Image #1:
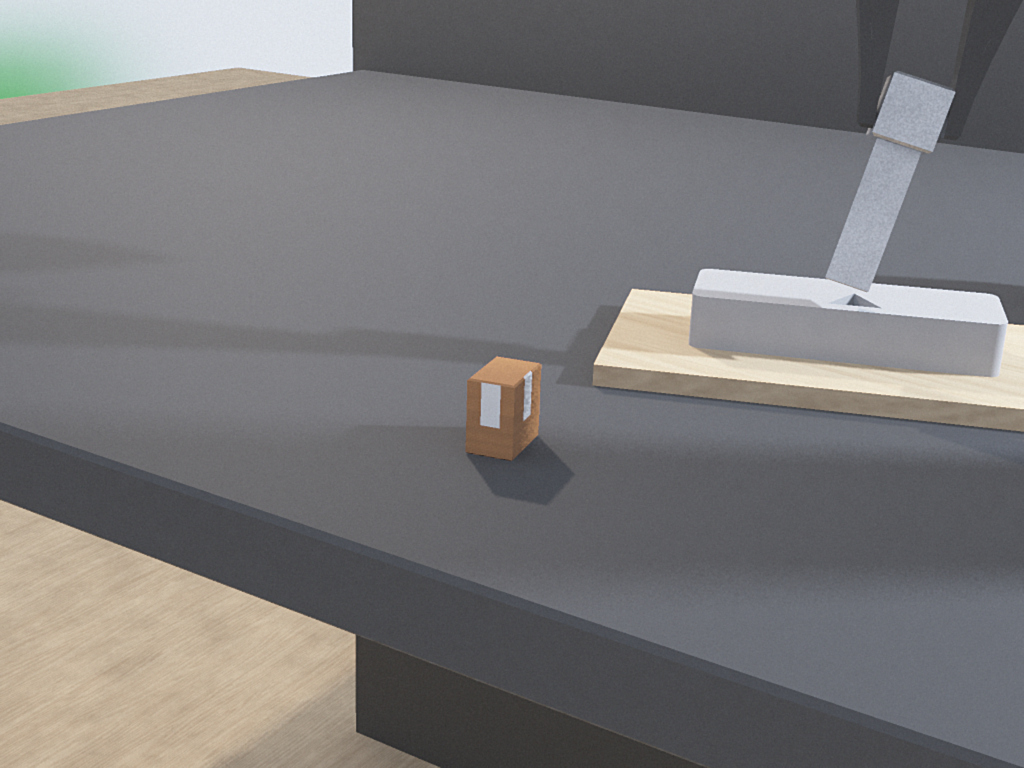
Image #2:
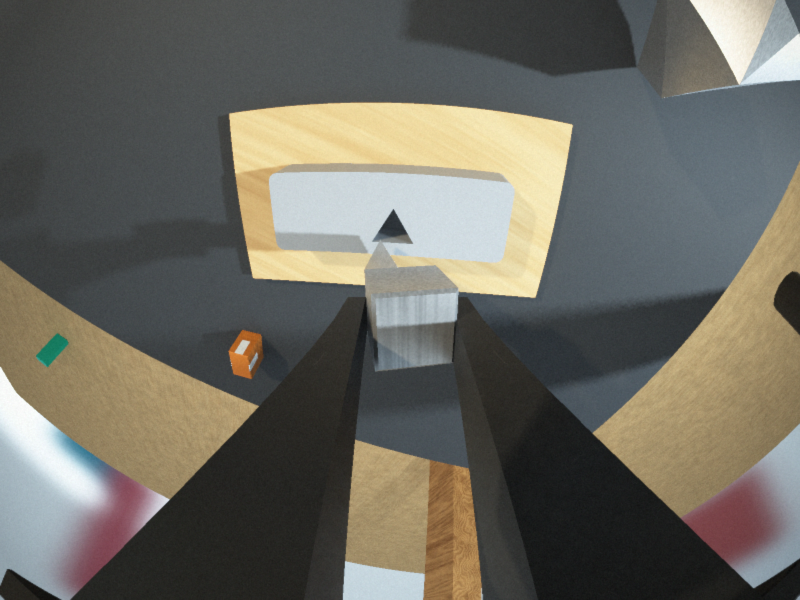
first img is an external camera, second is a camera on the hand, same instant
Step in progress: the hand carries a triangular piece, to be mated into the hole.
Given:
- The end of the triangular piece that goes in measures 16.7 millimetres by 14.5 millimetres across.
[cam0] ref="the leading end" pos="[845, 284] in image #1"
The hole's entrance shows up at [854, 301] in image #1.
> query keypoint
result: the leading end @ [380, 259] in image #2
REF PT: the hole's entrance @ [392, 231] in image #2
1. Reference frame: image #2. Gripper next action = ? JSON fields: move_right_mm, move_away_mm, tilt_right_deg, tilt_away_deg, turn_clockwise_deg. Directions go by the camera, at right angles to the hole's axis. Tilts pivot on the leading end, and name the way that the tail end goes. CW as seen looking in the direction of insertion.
{"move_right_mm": 2.1, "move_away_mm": -11.5, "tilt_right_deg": -11, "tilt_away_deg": 16, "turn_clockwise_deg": 2}
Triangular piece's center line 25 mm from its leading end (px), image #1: [869, 221]
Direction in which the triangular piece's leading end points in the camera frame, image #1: [-0.32, 0.93, 0.16]
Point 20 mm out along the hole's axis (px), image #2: [388, 249]
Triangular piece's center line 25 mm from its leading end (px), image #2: [388, 274]
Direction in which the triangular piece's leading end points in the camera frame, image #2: [-0.17, -0.36, 0.92]
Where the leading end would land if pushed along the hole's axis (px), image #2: [383, 251]
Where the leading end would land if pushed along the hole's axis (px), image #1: [842, 308]
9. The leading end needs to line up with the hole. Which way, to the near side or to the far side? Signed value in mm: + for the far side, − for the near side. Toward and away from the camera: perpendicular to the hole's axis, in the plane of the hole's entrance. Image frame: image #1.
+10.9
